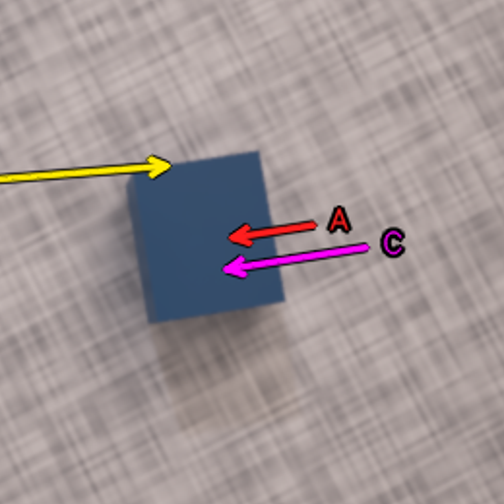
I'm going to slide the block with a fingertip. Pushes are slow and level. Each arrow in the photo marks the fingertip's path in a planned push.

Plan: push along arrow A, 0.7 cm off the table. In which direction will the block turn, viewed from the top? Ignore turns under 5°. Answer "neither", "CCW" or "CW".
neither
